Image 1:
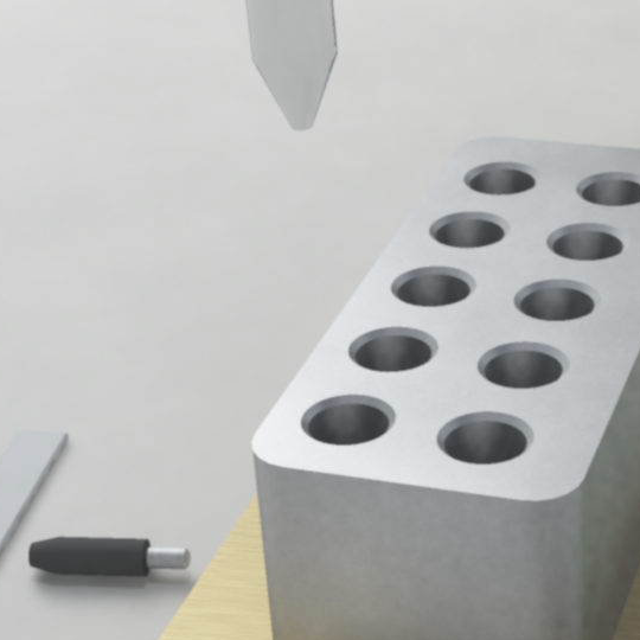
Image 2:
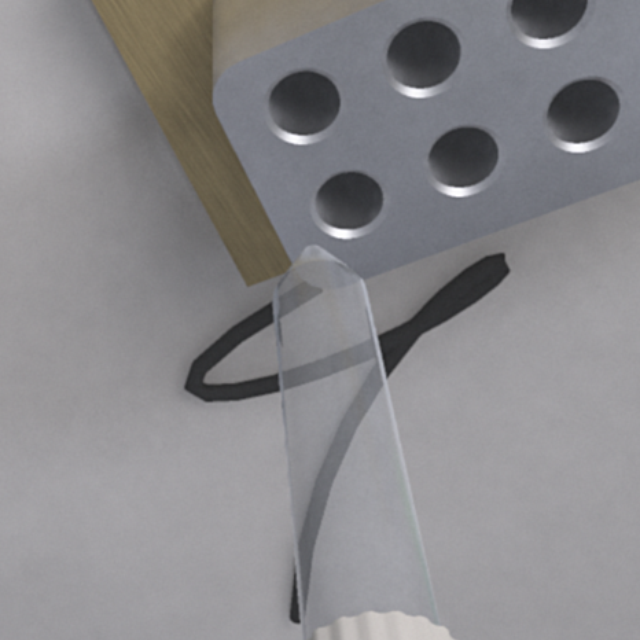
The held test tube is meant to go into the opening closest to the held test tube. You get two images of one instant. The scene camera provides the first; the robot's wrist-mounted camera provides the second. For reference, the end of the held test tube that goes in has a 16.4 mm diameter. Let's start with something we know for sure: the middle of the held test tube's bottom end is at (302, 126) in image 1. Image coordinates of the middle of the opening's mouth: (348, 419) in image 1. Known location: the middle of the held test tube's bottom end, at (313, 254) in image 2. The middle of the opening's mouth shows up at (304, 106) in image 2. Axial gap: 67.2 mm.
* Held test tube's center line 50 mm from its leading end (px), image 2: (341, 439)
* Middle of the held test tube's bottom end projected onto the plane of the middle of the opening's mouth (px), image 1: (326, 421)
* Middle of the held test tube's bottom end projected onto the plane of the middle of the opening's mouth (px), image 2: (290, 95)
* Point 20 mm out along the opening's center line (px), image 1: (341, 336)

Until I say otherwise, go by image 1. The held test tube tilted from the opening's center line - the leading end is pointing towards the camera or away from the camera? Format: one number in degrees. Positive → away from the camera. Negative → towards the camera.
-1.2

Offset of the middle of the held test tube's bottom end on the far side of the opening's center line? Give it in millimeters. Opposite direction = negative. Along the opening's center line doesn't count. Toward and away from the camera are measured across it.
0

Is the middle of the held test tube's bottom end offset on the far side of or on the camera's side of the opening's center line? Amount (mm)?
0 mm
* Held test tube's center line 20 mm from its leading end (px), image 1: (292, 28)
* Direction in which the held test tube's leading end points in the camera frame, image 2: [0.00, -0.51, 0.86]

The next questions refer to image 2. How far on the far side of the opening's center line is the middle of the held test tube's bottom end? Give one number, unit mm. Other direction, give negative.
-4

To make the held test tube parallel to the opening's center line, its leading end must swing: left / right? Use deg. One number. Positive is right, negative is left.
0.4

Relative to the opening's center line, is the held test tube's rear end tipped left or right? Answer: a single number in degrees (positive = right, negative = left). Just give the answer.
0.4

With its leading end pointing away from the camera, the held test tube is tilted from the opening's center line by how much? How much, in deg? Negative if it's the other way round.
1.5
